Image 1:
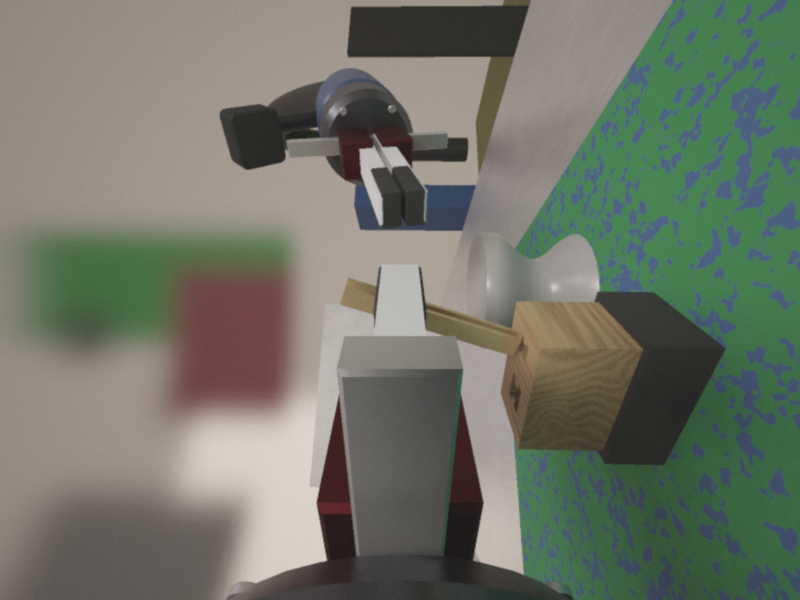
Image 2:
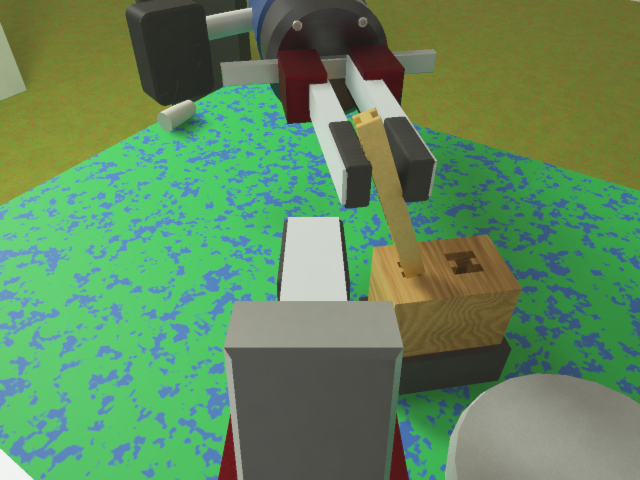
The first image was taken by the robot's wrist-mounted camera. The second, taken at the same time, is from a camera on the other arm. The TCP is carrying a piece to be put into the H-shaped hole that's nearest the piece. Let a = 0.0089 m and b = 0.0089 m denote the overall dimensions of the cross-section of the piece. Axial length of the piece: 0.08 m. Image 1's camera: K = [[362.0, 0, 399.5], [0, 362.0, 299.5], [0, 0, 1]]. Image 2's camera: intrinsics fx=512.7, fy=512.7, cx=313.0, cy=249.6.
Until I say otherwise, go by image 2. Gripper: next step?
Swing the piece's rear end 18° right and 7° away from the camera, pivoting on its tip. Move the piece 1.2 mm left and 3.7 mm away from the camera. Then slide it straight in.
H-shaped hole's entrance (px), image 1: (523, 349)
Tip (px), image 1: (514, 343)
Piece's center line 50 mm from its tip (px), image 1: (411, 311)
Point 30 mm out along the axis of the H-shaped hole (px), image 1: (456, 348)
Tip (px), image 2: (413, 269)
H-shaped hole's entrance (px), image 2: (410, 268)
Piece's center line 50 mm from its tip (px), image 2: (386, 184)
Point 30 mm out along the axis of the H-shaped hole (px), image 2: (419, 216)
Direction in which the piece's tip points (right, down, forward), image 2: [0.33, 0.68, 0.65]
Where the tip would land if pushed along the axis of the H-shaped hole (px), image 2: (412, 274)
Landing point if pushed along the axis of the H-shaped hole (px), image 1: (521, 343)
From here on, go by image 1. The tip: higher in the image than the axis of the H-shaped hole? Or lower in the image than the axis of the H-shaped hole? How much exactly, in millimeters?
Higher, 2.6 mm
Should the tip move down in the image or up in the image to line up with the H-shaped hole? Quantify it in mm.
Down, 2.6 mm
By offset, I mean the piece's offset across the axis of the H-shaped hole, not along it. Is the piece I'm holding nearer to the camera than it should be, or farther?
It's farther than it should be.
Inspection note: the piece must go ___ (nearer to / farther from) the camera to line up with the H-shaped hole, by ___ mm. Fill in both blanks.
Nearer to, 2.9 mm
